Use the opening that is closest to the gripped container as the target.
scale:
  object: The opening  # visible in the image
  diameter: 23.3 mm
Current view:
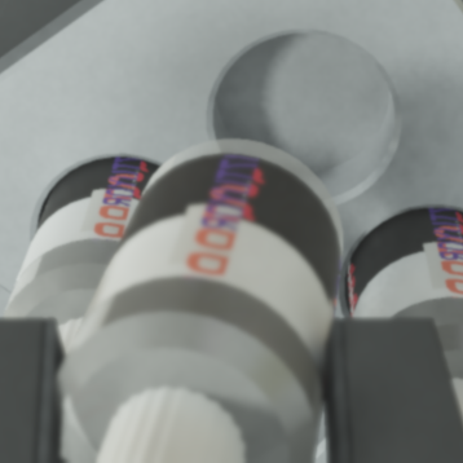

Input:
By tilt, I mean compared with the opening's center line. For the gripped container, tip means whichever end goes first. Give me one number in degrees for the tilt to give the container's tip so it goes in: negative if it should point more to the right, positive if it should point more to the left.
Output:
+6°
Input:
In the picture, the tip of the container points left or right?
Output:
right
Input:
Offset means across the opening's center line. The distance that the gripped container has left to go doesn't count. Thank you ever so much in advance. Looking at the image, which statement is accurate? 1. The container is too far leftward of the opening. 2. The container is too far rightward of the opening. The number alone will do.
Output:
1
